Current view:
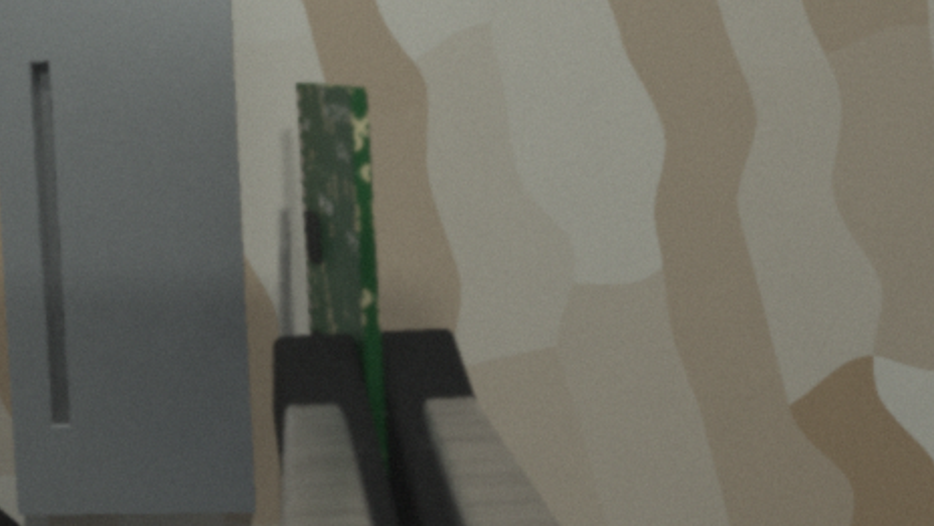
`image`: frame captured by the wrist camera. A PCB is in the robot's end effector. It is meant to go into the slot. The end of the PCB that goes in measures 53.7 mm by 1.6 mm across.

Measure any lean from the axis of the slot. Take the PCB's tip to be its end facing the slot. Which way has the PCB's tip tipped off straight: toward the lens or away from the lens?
Away from the lens, by 6°.

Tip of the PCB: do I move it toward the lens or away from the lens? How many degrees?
Toward the lens, 6°

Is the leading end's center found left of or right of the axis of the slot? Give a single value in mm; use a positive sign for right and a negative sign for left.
+37

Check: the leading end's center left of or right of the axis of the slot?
right

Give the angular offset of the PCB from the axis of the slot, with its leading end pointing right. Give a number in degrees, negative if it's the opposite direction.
-3

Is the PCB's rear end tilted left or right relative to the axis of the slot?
right

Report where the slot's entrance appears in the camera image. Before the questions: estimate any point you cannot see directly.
[49, 245]

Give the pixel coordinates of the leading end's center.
[313, 293]

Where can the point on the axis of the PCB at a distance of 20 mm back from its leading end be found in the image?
[338, 331]

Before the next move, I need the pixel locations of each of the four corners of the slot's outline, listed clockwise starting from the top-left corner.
[31, 63], [47, 62], [68, 424], [52, 425]

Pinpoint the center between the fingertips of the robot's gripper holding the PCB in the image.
[360, 370]

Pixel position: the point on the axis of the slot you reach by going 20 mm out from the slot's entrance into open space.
[21, 285]

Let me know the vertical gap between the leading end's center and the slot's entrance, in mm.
20 mm

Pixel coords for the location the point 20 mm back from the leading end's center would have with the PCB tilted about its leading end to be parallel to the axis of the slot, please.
[324, 349]

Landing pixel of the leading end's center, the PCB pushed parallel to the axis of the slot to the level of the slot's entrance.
[305, 251]

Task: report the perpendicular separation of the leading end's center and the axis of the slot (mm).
38 mm
